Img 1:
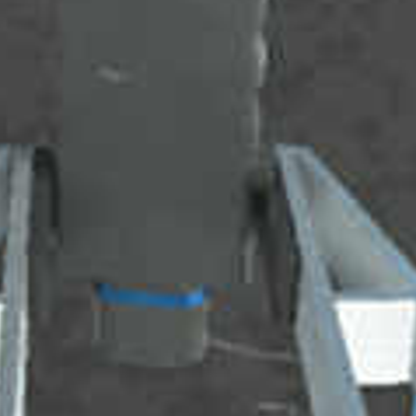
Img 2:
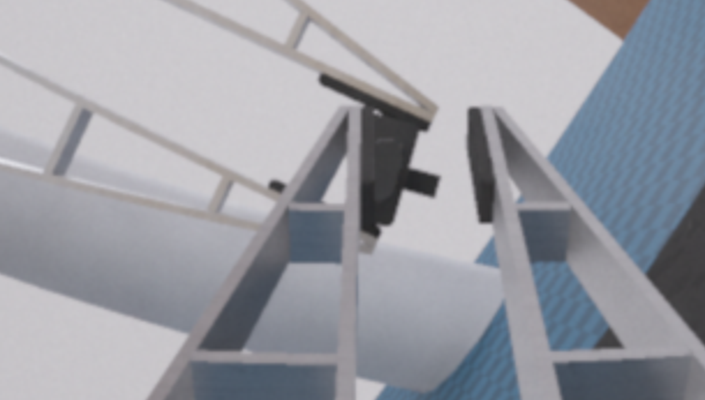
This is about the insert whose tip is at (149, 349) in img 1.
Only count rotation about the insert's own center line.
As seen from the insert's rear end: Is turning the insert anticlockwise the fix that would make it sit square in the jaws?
yes
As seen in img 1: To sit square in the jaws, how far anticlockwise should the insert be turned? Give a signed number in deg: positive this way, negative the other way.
9
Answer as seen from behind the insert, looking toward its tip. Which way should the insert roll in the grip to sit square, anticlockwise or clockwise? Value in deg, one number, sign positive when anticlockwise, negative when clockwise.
9
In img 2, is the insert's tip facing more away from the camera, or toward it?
toward
